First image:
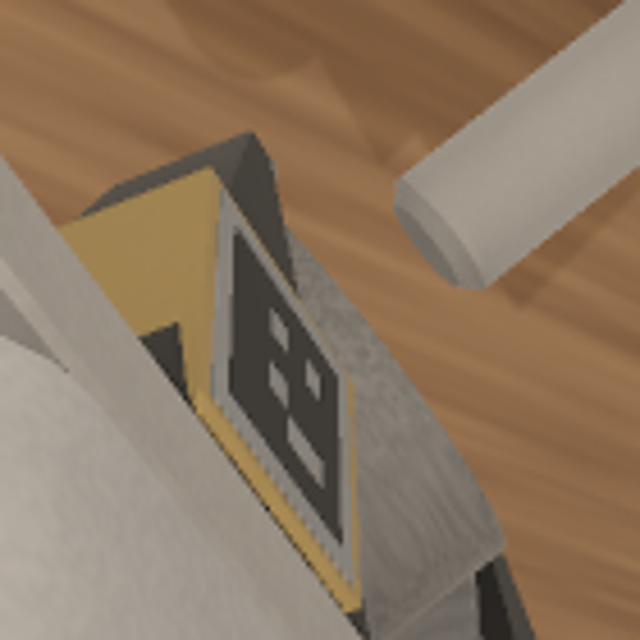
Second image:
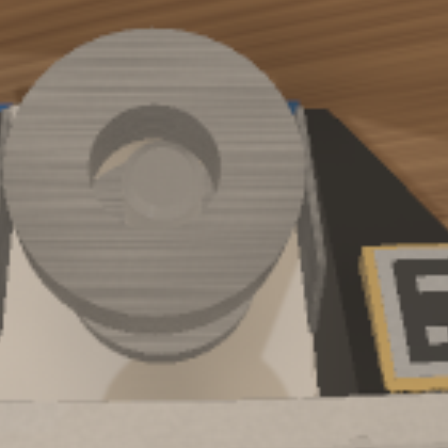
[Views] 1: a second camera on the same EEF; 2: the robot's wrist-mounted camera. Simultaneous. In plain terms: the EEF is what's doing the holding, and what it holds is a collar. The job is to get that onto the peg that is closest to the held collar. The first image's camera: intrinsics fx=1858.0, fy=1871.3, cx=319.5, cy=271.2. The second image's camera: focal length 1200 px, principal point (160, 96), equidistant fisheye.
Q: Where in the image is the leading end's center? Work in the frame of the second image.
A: (152, 197)
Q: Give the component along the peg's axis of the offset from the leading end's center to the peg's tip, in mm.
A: 10 mm
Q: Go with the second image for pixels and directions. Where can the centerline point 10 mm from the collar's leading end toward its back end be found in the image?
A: (154, 171)
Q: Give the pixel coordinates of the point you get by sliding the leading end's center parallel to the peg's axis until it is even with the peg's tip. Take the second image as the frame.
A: (153, 217)
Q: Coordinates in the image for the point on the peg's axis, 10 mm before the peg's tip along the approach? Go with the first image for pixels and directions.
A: (322, 327)
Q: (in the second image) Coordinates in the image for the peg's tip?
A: (162, 176)
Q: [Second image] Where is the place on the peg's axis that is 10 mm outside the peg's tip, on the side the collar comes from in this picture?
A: (162, 152)
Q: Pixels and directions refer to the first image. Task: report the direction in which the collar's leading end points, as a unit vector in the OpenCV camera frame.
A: [0.80, -0.59, 0.12]
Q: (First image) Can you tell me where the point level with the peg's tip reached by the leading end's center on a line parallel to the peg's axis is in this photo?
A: (467, 286)
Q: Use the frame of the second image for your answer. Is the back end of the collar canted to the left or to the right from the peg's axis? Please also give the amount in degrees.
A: right, 1°
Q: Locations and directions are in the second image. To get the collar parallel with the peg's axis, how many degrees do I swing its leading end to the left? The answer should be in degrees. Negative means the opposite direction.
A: -1
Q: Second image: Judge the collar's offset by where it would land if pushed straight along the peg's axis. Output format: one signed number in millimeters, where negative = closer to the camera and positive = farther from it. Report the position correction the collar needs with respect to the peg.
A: 5
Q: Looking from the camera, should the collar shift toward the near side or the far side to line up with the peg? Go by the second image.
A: Far side
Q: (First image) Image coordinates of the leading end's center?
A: (366, 366)
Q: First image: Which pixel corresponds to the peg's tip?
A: (425, 246)
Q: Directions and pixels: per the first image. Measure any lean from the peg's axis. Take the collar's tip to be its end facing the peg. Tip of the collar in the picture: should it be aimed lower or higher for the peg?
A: higher
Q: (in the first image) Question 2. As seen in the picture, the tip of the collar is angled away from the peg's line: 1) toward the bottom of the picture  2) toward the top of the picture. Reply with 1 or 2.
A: 1
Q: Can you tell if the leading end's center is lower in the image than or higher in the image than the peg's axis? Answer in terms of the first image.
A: lower
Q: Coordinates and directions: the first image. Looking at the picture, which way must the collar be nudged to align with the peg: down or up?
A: Up
